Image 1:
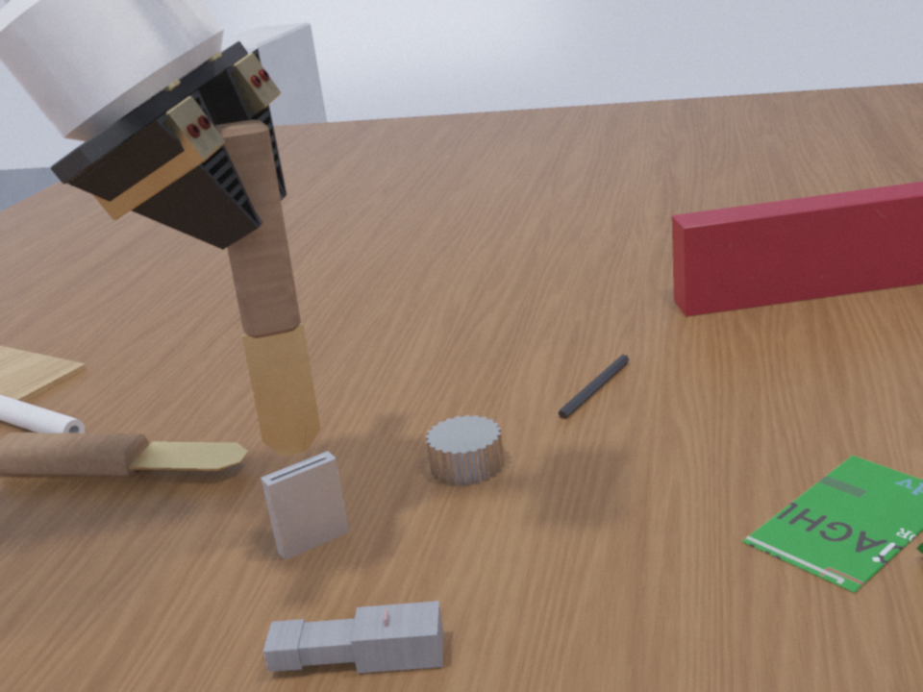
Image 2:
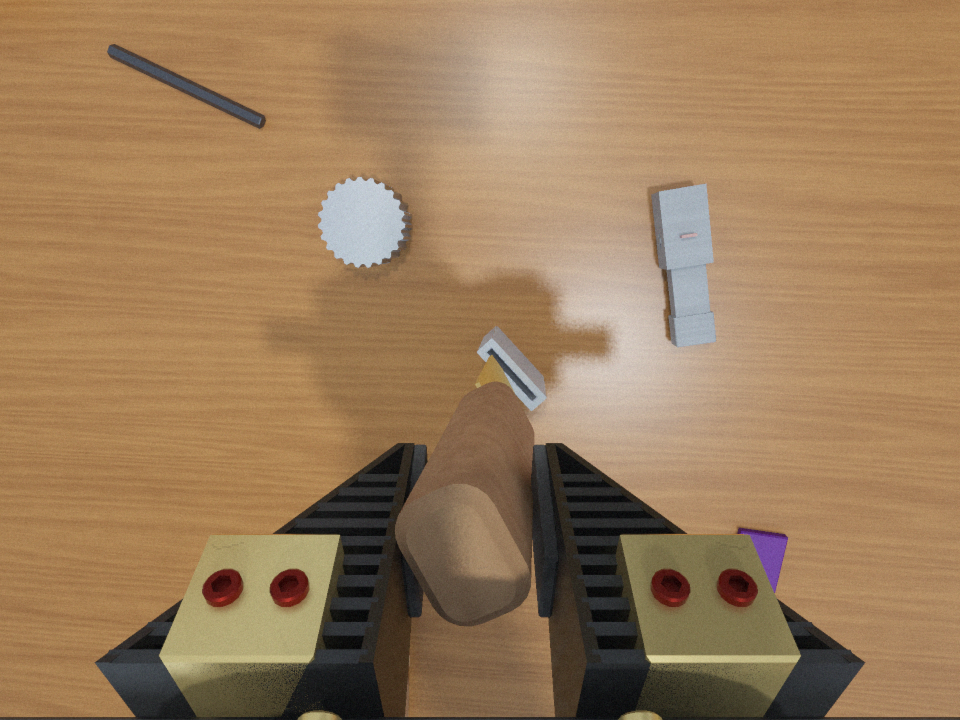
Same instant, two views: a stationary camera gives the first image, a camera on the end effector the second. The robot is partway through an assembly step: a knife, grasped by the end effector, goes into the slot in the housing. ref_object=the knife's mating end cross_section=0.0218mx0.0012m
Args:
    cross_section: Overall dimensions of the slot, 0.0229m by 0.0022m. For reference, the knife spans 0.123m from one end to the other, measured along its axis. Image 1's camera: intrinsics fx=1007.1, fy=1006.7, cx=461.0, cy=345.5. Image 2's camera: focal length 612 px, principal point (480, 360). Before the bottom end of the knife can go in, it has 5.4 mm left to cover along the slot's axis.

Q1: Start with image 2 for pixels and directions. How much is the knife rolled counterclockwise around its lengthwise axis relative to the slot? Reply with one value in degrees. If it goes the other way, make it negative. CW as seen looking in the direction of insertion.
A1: -15
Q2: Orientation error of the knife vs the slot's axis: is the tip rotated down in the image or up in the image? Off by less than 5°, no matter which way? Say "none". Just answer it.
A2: none
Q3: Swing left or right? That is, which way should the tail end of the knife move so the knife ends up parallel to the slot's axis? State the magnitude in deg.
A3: Right, 1°
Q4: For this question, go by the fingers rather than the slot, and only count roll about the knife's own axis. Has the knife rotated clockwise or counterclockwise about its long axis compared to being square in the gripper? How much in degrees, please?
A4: Counterclockwise, 28°
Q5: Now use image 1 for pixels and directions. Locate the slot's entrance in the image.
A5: (298, 468)
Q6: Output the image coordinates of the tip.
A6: (295, 453)
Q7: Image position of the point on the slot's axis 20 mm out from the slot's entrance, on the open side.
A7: (289, 421)
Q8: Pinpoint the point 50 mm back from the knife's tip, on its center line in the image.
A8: (273, 331)
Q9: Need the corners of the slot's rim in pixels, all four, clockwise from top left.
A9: (269, 478), (324, 455), (327, 458), (271, 480)
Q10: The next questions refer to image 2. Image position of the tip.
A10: (507, 380)
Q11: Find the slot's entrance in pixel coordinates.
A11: (511, 375)
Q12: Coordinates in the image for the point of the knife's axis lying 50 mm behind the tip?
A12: (497, 420)
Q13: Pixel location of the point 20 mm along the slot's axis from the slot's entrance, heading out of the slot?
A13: (510, 388)
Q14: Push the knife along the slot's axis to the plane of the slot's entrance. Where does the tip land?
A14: (508, 377)
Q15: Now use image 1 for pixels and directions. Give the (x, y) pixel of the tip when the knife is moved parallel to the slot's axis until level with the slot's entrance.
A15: (297, 466)
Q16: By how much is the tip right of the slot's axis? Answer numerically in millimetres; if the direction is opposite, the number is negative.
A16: -0.2
